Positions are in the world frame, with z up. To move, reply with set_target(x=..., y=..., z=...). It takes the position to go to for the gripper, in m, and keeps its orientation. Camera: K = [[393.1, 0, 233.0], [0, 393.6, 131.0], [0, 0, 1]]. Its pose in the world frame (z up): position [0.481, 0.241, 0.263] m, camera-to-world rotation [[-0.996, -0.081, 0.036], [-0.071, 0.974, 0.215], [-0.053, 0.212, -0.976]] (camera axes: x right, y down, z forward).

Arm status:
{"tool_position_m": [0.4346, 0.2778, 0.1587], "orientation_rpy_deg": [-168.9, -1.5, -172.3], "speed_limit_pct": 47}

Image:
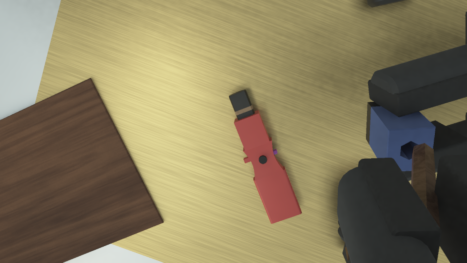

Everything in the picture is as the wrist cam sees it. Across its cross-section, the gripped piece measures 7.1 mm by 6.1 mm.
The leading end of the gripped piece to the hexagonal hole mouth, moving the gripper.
set_target(x=0.4352, y=0.2797, z=0.1498)
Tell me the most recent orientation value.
[-168.9, -1.5, -172.3]
